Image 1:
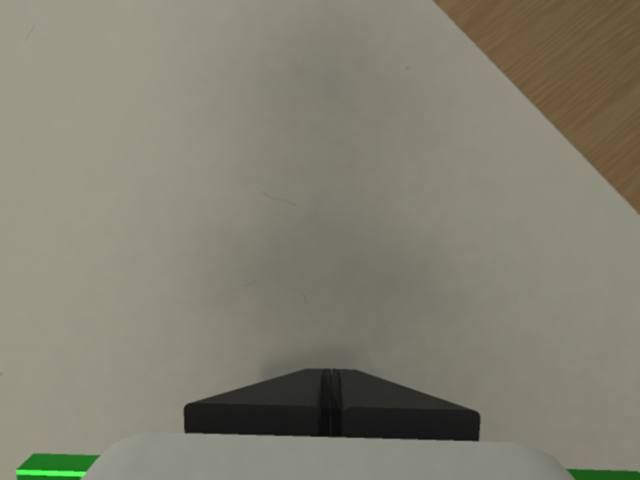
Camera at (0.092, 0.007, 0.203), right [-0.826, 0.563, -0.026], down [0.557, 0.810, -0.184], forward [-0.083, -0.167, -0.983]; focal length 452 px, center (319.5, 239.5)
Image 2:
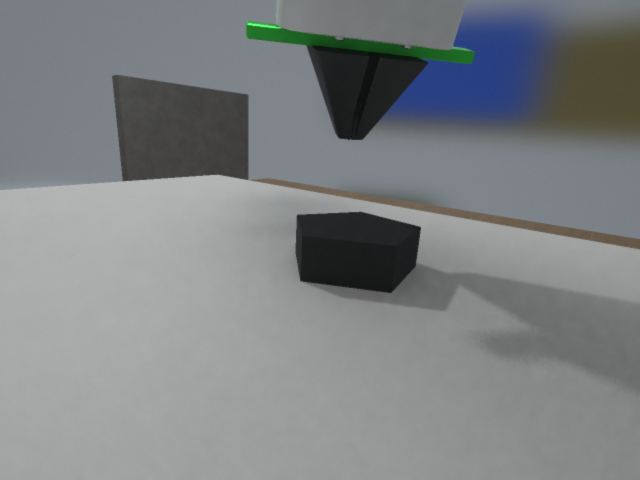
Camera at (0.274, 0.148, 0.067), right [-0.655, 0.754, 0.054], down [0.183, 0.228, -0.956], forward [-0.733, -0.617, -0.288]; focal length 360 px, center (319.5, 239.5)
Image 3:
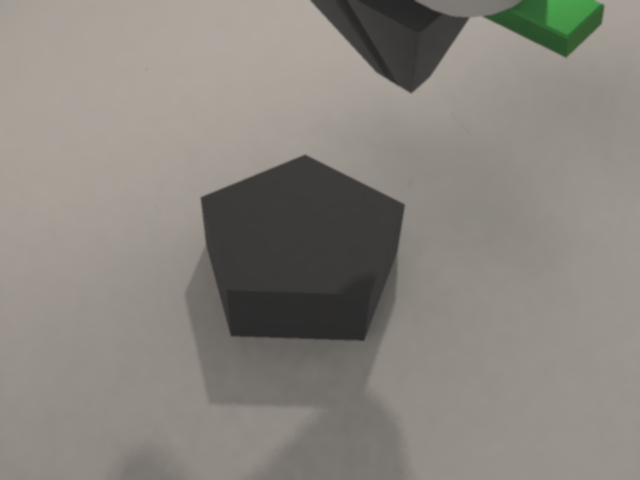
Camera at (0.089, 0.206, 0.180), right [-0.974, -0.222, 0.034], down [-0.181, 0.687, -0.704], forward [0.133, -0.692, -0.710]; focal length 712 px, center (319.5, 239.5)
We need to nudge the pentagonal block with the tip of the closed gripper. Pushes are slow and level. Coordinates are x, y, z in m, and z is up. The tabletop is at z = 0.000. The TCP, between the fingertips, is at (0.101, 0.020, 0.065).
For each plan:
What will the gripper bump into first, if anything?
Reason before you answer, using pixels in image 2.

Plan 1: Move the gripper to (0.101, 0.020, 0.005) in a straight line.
Path of the gripper's tip: (348, 137) to (341, 237)
Height above the table: 0.065 m to 0.005 m
After 0.043 m, a finger hits the pentagonal block at (356, 212).
Answer: The pentagonal block
